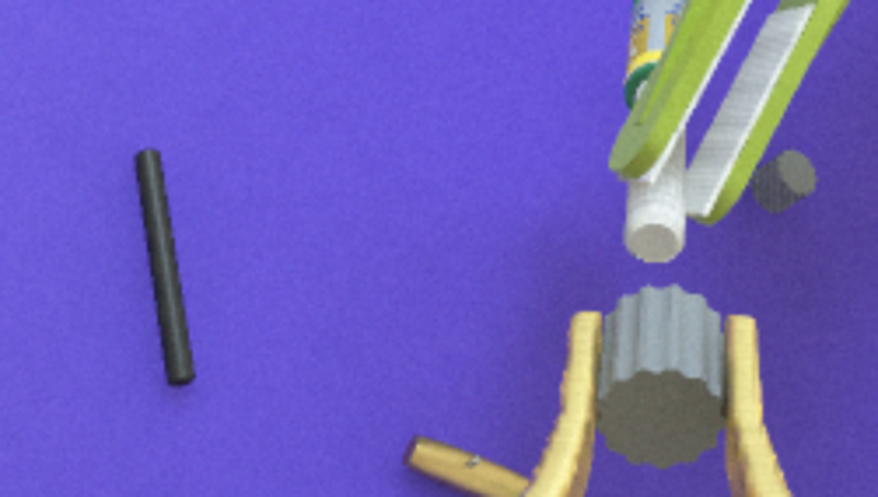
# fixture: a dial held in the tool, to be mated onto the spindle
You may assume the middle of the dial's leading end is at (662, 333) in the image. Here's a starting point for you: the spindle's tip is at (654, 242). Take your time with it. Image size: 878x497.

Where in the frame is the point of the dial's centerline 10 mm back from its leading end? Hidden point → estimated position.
(661, 390)

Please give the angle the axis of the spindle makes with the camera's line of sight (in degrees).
37°

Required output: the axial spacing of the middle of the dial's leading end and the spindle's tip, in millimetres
25.2 mm

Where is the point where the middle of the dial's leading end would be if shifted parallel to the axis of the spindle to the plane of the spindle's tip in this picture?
(666, 215)

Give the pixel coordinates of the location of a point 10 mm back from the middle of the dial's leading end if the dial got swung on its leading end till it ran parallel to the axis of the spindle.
(661, 390)

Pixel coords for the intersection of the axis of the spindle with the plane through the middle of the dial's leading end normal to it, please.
(648, 363)

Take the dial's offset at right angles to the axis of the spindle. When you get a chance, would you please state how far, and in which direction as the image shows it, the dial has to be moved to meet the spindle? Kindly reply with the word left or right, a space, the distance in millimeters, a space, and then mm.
left 1.7 mm

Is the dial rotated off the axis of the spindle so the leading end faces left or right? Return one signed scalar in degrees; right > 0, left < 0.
0

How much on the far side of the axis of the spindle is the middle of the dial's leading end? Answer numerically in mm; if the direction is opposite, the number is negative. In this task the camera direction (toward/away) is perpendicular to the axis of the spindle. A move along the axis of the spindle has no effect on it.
-4.9
